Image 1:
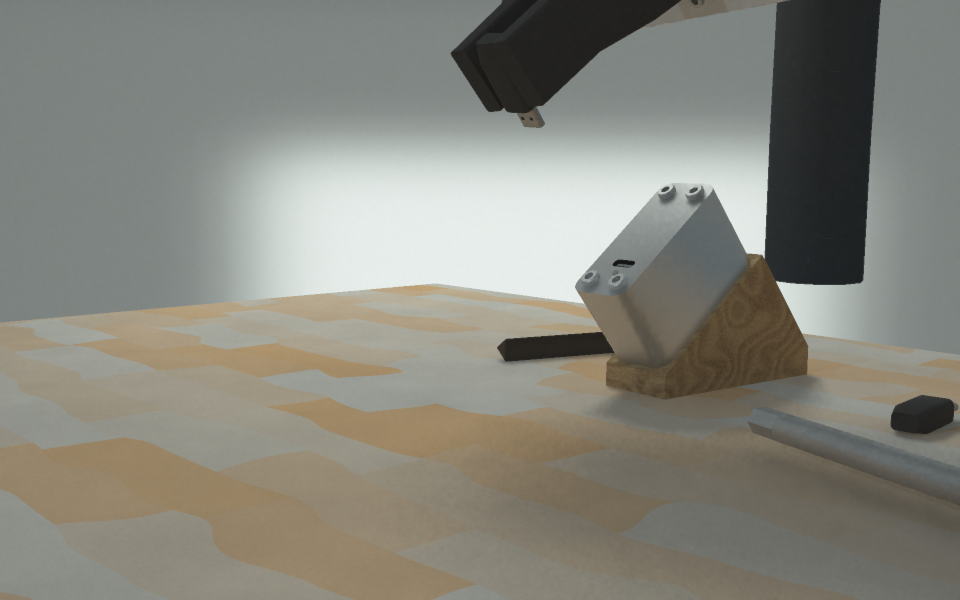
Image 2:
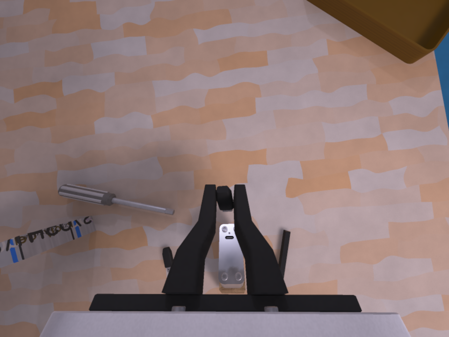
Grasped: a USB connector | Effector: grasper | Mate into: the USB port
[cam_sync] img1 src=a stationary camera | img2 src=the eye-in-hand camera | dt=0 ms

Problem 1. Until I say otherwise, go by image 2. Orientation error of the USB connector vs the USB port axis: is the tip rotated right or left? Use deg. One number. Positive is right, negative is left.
+4.2

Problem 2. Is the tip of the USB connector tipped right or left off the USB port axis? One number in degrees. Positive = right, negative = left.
+4.2

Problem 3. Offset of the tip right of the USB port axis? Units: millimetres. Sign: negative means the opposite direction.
+1

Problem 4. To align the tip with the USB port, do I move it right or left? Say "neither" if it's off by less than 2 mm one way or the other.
neither

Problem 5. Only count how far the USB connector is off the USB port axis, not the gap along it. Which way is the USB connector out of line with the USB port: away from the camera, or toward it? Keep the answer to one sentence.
It is out of line away from the camera.

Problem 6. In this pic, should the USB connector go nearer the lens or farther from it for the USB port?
Nearer

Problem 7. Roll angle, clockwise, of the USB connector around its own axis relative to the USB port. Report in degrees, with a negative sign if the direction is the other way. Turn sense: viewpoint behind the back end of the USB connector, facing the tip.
0.0

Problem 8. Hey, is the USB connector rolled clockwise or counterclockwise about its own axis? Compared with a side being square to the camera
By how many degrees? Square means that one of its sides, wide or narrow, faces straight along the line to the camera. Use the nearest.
Unclear from this view: somewhere between 17.0° clockwise and 12.0° counterclockwise. A closer look or another angle would help.
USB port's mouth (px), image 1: [623, 263]
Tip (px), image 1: [534, 125]
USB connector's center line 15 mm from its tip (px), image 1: [511, 82]
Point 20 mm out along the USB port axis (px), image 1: [595, 214]
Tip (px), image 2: [227, 210]
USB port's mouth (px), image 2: [229, 237]
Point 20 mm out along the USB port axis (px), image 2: [228, 230]
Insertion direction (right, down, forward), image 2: [0.05, 0.66, 0.75]
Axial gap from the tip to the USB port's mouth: 55 mm
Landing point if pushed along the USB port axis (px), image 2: [229, 235]
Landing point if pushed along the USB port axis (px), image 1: [618, 268]
